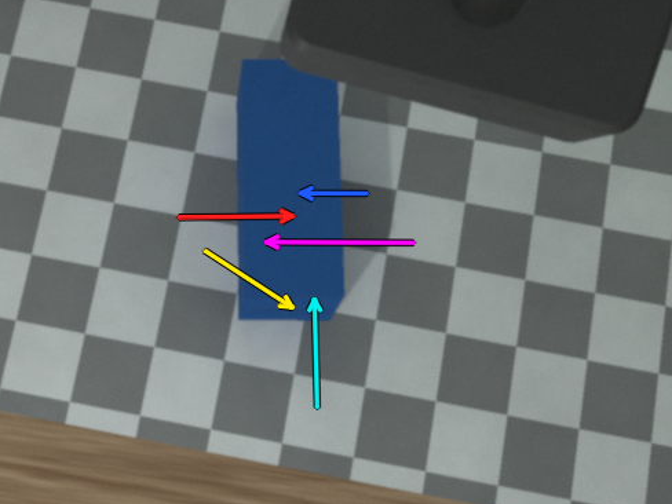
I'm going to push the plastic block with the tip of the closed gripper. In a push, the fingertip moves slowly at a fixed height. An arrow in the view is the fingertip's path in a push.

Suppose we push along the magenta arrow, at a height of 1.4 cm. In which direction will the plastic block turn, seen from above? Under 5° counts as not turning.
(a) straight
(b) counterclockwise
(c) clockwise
c
